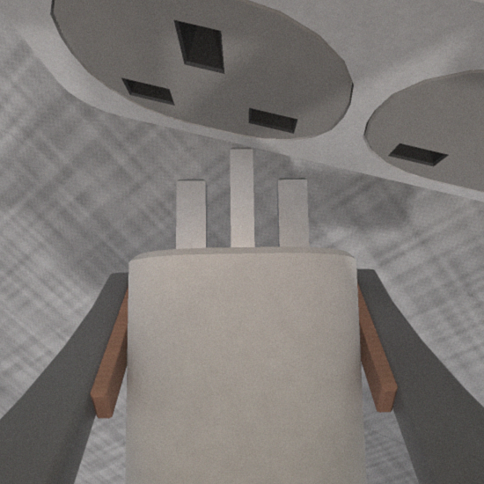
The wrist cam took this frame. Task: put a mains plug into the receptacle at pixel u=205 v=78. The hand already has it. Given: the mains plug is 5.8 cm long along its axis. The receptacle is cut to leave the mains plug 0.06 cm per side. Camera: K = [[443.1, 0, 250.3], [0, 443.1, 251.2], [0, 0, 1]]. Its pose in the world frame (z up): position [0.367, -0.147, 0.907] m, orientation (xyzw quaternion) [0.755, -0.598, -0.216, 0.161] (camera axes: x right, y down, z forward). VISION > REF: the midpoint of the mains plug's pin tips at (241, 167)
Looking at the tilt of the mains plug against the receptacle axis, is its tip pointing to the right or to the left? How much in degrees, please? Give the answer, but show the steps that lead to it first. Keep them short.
Tip at (241, 167)
50 mm back along its center line: (245, 427)
If it were straight, that would be at (177, 420)
The difference has a component of 66.5 px to the right
At about 5.35 px/mm, that's 66.5 / 5.35 = 12.4 mm
Its rear end leans asin(12.4 / 50) = 14° that way, so its tip points to the left
So: 14 degrees left
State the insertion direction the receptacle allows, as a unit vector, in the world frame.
[0.78, 0.00, -0.63]
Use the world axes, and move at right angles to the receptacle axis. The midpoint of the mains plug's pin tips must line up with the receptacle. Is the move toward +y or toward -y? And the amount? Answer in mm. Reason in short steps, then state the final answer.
Move to the right ≈ -9.8 mm, along [-0.09, -0.99, -0.11]
Move further from the camera ≈ -21.2 mm, along [-0.62, 0.14, -0.77]
y: -9.8 × -0.99 + -21.2 × 0.14 = 6.7 mm
So: 6.7 mm +y
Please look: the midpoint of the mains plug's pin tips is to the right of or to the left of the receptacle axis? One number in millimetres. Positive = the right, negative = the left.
9.8
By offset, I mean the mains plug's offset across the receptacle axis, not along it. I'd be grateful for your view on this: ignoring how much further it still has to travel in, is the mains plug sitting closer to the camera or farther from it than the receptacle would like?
farther
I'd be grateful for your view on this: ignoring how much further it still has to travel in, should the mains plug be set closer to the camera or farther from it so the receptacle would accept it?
closer
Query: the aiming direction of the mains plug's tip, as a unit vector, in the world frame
[0.76, 0.25, -0.60]
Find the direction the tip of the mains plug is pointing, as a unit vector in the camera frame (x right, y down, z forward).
[-0.02, -0.99, 0.13]
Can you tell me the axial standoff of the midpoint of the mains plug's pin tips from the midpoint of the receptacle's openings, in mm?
5.1
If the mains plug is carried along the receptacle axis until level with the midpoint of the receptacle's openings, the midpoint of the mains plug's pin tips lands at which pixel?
(247, 143)
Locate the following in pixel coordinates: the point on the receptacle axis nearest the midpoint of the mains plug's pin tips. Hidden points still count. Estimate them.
(197, 108)
